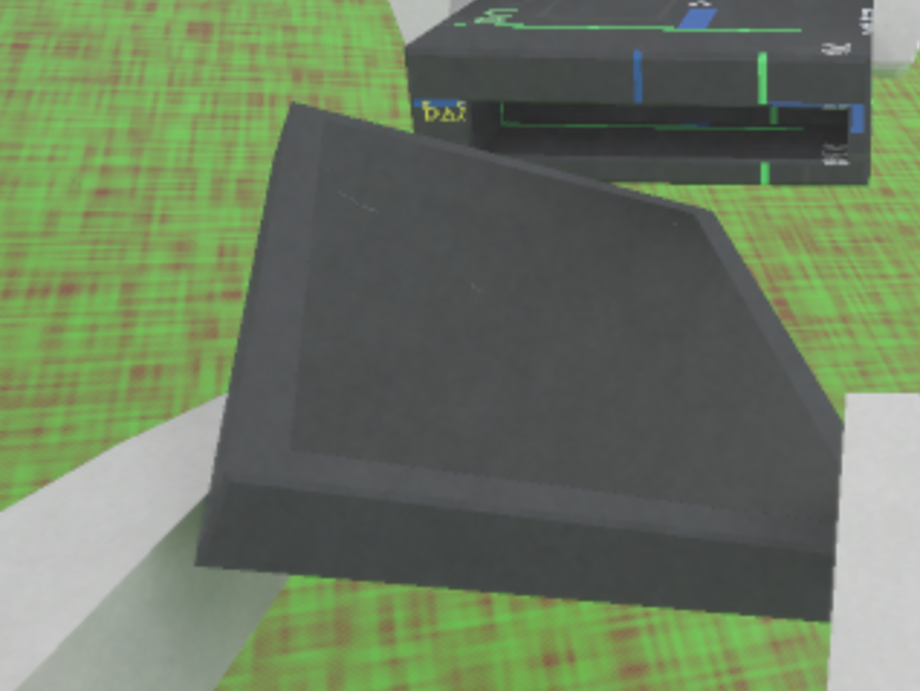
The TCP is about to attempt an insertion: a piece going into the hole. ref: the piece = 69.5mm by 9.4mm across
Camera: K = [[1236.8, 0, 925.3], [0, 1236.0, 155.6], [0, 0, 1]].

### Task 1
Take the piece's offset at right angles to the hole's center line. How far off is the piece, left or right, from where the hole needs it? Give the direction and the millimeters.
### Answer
20.0 mm left
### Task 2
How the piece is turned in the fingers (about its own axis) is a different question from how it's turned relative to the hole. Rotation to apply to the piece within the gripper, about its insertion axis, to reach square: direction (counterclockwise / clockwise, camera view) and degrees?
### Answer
counterclockwise, 23°
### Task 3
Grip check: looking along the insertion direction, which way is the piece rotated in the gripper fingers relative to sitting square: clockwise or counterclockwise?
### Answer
Clockwise
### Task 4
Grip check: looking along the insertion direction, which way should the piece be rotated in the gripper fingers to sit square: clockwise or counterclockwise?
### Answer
Counterclockwise
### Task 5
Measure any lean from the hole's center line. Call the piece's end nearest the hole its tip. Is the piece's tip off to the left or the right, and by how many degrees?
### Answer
The left, 21°
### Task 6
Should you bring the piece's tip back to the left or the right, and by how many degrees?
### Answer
The right, 21°
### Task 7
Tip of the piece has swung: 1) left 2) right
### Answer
1
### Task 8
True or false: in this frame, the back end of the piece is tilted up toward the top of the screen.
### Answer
False
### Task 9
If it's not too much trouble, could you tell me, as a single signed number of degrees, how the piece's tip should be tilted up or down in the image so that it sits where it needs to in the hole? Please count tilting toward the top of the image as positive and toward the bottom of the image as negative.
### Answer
-3°
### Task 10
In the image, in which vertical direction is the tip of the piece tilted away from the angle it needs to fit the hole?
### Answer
Up
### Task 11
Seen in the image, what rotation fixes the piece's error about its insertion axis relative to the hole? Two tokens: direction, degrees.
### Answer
anticlockwise 23
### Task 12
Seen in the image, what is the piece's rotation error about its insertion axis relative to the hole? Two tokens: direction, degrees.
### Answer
clockwise 23
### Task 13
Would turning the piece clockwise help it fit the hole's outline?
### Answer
No.
